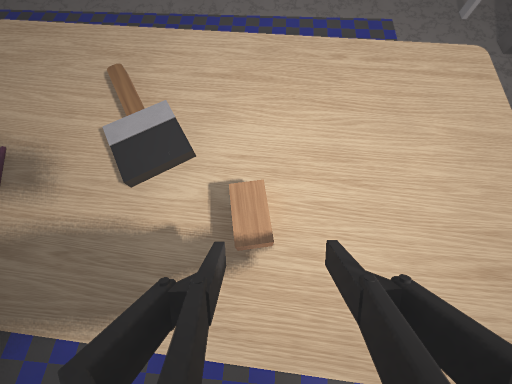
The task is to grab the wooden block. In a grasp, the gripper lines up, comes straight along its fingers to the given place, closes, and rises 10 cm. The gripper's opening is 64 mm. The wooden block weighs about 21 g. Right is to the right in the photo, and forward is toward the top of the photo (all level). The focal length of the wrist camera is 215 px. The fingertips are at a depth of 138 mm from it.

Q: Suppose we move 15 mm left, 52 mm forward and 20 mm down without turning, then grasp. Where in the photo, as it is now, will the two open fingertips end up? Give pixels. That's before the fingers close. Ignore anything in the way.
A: [214, 190] and [292, 189]

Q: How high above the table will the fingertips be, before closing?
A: 24 mm

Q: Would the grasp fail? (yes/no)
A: no

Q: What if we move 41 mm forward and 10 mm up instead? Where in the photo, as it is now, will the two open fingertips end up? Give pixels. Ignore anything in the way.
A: [226, 189] and [322, 187]

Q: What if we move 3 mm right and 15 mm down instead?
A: [232, 256] and [323, 255]
